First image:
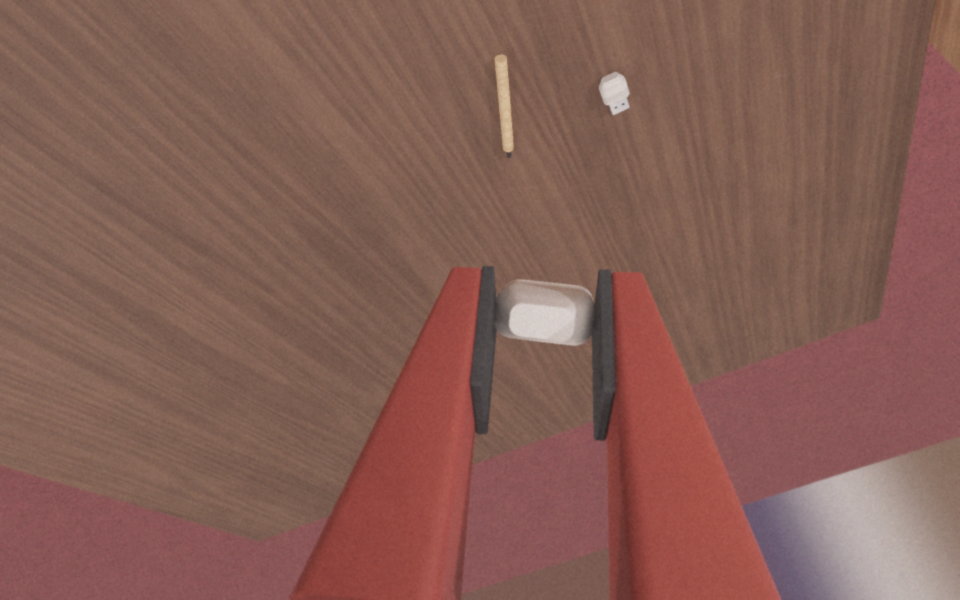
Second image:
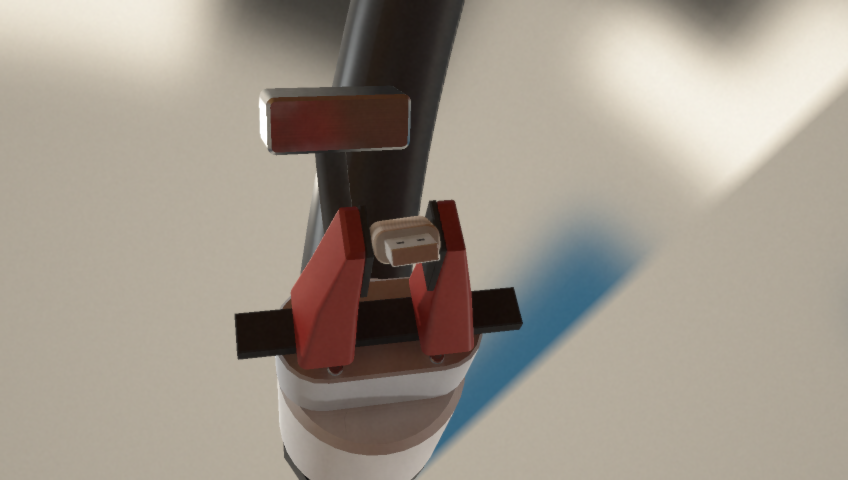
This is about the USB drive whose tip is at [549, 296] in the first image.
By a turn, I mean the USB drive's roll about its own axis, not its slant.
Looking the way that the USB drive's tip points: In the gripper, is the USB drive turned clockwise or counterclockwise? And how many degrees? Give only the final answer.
clockwise, 4°

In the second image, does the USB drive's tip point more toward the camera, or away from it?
toward

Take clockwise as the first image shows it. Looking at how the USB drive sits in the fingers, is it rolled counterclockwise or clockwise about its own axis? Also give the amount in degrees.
clockwise, 4°

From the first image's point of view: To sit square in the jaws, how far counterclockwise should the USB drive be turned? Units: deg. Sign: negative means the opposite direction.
4

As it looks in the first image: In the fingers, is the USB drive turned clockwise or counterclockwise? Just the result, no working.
clockwise
